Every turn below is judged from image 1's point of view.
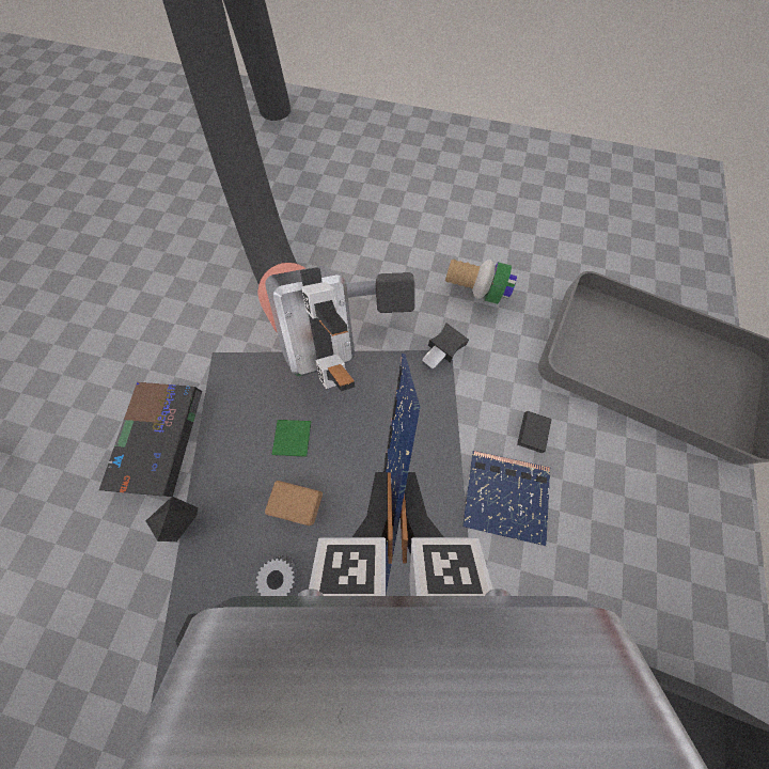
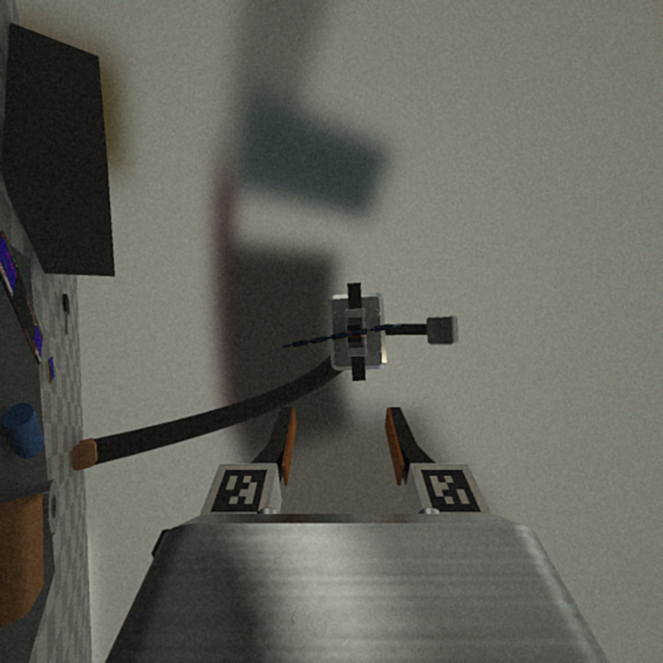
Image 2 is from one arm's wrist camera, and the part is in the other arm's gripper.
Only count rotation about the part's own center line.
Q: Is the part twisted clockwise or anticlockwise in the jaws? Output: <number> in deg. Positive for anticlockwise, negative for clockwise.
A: -8
